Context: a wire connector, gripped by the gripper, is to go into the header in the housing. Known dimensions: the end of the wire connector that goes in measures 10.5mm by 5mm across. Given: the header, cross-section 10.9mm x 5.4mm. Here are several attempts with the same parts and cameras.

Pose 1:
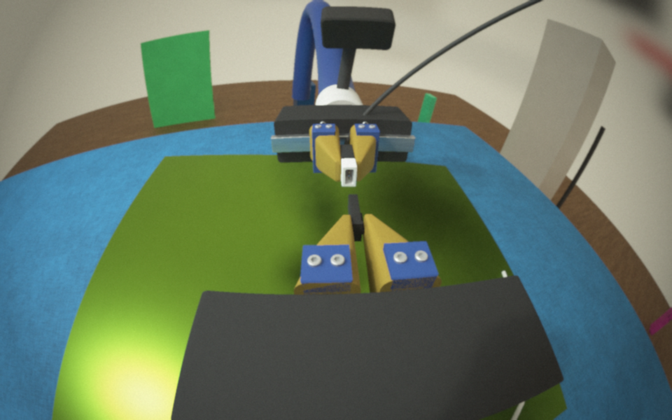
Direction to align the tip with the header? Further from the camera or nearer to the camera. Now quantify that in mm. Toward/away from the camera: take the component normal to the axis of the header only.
Nearer, 2.5 mm
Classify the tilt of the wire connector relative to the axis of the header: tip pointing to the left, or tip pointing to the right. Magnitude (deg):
0°
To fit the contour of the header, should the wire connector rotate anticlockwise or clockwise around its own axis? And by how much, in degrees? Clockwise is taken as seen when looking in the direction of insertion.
0°
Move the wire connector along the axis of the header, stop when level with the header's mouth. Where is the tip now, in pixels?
(349, 180)
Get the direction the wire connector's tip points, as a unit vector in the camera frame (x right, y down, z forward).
[-0.03, -0.63, 0.77]
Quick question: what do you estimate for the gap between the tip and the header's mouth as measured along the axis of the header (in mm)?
22.4 mm

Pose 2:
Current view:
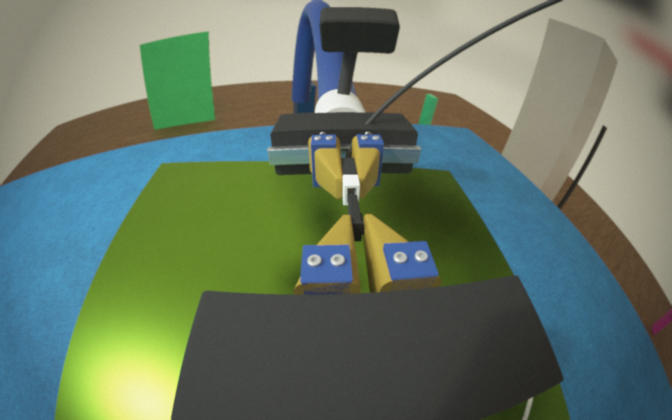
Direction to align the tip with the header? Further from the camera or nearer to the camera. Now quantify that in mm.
0.0 mm
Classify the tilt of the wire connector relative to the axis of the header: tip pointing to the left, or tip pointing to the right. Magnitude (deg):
0°
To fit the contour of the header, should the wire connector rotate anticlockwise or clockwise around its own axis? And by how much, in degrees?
0°
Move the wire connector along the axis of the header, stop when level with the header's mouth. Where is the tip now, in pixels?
(351, 195)
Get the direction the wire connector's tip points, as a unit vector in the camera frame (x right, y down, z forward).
[-0.03, -0.62, 0.78]
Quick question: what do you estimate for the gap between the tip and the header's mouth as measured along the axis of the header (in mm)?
6.2 mm

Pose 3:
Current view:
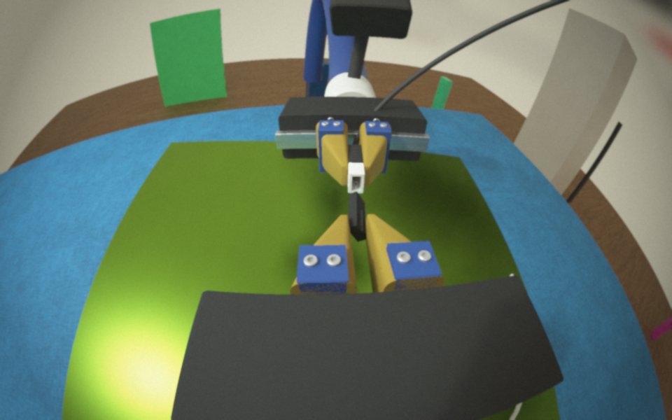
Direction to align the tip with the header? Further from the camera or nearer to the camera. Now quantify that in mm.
Nearer, 1.8 mm
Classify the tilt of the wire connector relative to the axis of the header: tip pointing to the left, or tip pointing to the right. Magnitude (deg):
Right, 2°
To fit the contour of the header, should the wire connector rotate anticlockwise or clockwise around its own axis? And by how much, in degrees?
Clockwise, 30°
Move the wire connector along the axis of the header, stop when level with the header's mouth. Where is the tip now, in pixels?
(356, 186)
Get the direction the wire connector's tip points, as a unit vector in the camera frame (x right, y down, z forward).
[0.05, -0.72, 0.69]
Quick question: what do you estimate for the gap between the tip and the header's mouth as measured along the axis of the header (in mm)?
11.0 mm

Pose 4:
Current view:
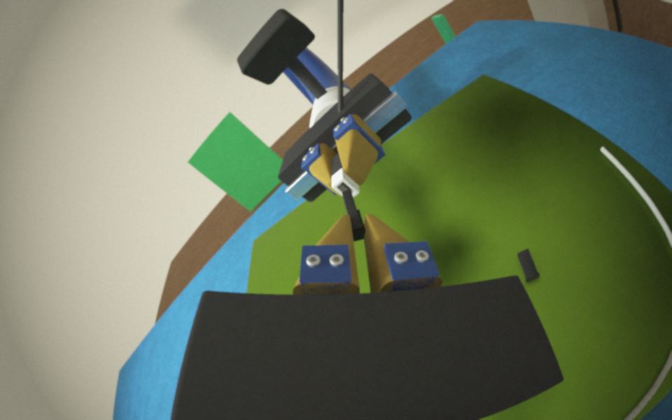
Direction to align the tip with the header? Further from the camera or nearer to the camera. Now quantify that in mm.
Further, 1.5 mm
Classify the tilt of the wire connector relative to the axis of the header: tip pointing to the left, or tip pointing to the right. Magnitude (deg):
Left, 7°
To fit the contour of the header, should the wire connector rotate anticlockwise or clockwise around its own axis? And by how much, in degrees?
Anticlockwise, 34°
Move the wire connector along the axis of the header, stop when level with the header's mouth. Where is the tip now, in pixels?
(346, 187)
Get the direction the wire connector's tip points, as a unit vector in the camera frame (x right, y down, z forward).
[-0.19, -0.78, 0.60]
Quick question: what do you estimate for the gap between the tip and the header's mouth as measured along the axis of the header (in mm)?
8.5 mm

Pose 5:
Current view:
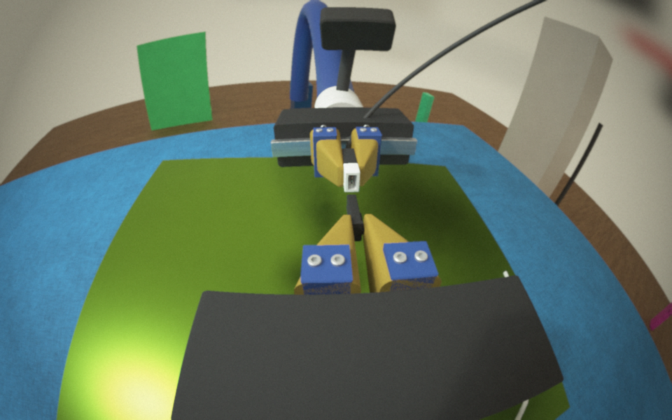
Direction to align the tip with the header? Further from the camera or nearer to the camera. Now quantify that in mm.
Nearer, 0.8 mm
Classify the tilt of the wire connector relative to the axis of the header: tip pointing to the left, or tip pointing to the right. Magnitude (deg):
Left, 1°
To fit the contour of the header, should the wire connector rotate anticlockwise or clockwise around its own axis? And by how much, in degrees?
0°
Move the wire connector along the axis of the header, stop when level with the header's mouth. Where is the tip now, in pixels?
(348, 184)
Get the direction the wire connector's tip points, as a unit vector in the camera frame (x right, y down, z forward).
[-0.06, -0.62, 0.78]
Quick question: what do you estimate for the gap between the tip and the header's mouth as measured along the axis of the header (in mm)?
18.3 mm

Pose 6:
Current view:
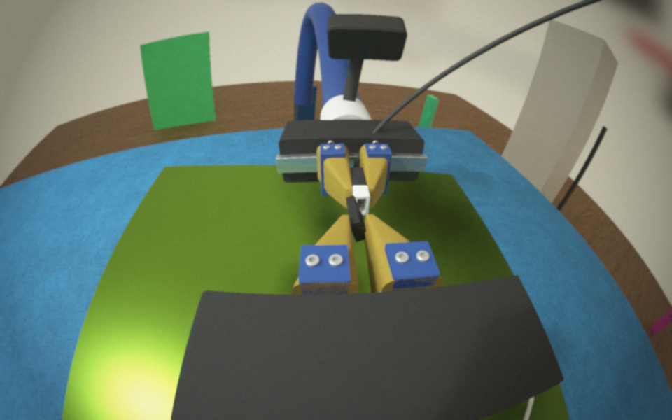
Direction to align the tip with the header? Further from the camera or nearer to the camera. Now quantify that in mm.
Further, 6.5 mm
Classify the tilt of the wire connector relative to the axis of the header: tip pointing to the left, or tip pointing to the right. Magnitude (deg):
Left, 2°
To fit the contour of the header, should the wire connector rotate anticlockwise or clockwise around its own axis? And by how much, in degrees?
Clockwise, 19°
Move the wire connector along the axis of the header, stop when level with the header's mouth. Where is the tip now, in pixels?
(352, 198)
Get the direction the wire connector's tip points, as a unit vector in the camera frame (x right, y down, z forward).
[-0.05, -0.58, 0.81]
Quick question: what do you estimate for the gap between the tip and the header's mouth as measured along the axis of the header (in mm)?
4.4 mm

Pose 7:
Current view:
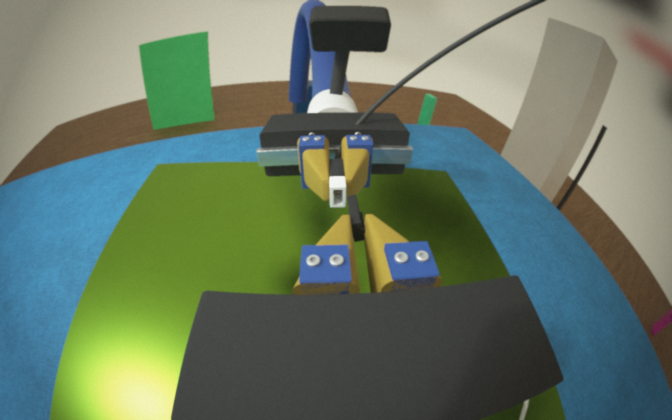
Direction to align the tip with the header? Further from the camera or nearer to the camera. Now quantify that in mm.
Nearer, 2.0 mm
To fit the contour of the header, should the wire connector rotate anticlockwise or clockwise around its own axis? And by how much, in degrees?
Clockwise, 14°
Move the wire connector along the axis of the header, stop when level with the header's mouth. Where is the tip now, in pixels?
(352, 198)
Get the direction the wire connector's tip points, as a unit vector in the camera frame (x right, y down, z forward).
[-0.03, -0.61, 0.79]
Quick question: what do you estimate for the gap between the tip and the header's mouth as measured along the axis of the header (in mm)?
3.4 mm

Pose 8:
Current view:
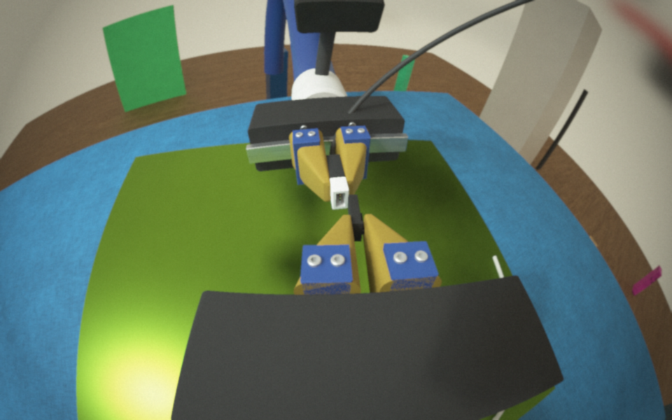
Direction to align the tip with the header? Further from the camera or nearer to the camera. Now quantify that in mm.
Nearer, 2.2 mm
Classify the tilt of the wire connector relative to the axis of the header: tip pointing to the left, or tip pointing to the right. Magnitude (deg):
Right, 4°
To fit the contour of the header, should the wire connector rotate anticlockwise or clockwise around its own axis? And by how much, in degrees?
0°
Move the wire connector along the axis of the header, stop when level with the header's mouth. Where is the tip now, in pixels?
(352, 200)
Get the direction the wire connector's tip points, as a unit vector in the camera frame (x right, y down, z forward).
[-0.03, -0.62, 0.78]
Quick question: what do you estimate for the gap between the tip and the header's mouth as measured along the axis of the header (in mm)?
1.3 mm
